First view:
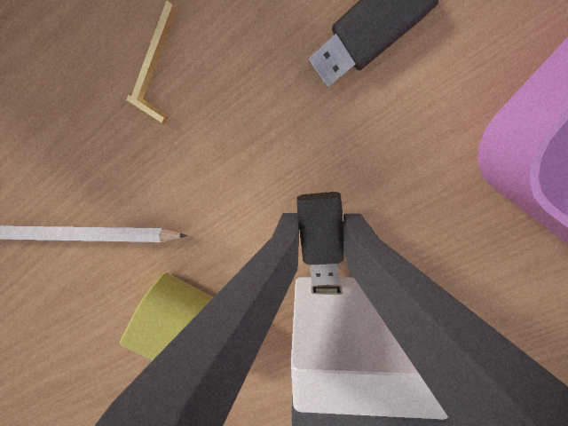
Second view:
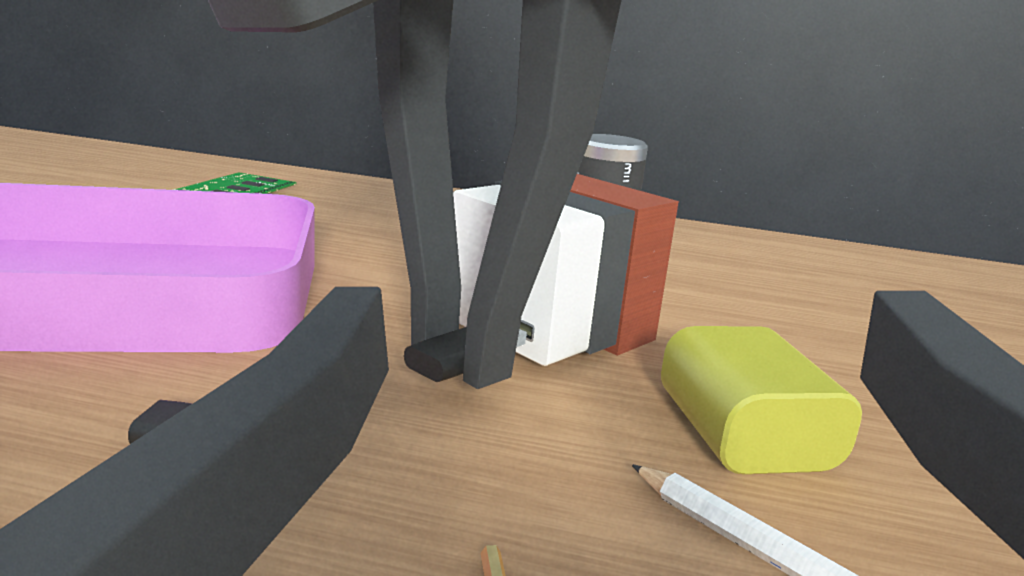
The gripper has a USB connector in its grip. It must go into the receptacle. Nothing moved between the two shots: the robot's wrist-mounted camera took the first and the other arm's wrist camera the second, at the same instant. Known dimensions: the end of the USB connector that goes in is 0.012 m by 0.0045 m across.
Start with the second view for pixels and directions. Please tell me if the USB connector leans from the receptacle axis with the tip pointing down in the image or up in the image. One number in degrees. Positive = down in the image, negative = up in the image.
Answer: -1
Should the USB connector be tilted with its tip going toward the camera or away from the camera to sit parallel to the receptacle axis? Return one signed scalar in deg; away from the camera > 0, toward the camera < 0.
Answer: -4
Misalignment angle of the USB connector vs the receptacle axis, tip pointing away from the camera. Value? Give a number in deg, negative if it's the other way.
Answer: +4
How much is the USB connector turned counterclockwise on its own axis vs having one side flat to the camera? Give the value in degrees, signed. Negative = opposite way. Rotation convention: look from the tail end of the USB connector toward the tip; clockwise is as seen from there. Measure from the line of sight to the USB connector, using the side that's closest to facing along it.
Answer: -34
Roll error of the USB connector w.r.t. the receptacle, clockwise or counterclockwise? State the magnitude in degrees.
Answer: 0 deg
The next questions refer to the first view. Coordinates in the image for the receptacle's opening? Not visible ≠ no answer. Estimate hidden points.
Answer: (326, 289)
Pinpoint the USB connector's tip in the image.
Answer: (324, 281)
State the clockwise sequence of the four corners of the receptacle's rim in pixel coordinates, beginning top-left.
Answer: (312, 286), (339, 286), (341, 293), (313, 293)
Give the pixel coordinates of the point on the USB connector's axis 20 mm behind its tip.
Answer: (322, 243)
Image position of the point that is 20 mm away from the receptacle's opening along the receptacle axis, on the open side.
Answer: (327, 251)
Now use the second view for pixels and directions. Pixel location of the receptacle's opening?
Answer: (519, 327)
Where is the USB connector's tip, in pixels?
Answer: (512, 332)
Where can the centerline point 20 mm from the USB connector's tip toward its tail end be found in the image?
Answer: (472, 346)
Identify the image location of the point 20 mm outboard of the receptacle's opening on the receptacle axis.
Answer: (476, 341)
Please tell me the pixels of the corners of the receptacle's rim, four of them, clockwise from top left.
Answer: (507, 315), (533, 327), (531, 340), (506, 327)
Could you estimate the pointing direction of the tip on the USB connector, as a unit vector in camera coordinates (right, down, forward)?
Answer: [0.65, -0.19, 0.74]
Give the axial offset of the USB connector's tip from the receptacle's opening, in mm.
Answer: 3.9
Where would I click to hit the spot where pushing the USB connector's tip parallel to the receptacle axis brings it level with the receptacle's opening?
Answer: (520, 329)
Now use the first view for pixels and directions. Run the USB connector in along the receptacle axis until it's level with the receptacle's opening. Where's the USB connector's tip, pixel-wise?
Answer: (324, 288)
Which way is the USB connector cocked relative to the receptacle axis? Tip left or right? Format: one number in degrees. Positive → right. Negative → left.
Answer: +4
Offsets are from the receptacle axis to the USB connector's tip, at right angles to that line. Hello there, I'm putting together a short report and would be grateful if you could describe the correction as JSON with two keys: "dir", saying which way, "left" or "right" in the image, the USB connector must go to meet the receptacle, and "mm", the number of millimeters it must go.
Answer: {"dir": "right", "mm": 0.9}
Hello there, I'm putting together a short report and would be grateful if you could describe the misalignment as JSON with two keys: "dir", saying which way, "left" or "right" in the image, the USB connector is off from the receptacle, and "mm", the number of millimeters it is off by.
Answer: {"dir": "left", "mm": 0.9}
